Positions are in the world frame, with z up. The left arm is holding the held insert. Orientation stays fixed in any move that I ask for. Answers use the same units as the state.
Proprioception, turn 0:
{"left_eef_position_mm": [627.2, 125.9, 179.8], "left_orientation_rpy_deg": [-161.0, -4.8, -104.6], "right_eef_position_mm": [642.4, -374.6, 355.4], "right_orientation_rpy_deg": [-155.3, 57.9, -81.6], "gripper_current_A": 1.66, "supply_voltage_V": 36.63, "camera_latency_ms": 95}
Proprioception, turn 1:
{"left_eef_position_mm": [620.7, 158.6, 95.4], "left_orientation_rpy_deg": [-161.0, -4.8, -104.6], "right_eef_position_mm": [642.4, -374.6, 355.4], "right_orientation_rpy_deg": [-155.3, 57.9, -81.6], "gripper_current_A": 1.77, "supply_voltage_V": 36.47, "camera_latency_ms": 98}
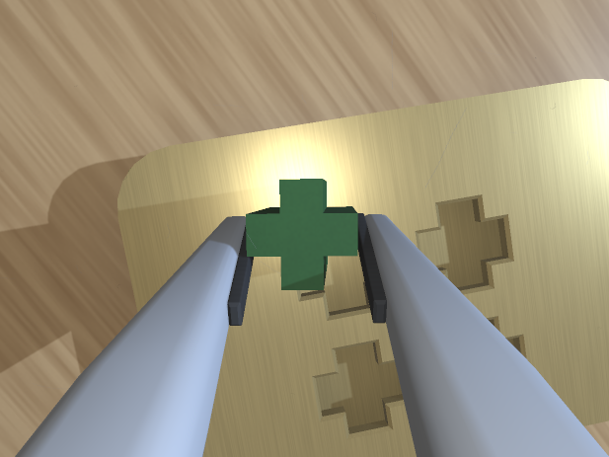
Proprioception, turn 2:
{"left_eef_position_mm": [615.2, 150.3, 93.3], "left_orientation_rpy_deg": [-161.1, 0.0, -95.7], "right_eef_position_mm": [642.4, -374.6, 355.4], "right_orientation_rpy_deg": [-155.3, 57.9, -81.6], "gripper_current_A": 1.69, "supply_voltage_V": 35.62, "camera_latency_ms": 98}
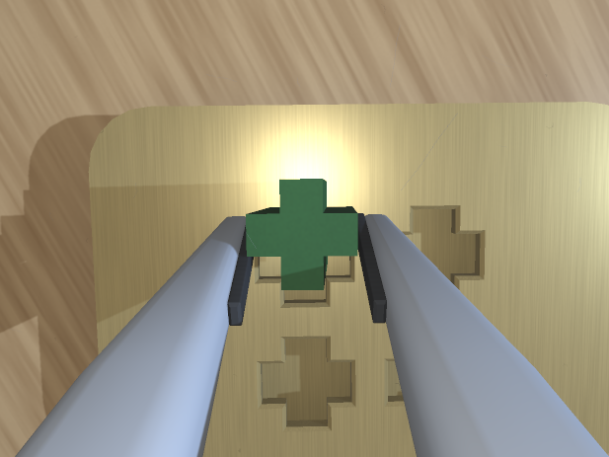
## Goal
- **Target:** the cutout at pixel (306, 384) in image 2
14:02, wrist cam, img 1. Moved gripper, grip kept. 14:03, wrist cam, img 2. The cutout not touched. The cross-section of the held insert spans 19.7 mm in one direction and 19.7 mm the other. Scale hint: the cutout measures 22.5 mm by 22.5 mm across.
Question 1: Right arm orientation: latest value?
[-155.3, 57.9, -81.6]
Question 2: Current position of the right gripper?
[642.4, -374.6, 355.4]
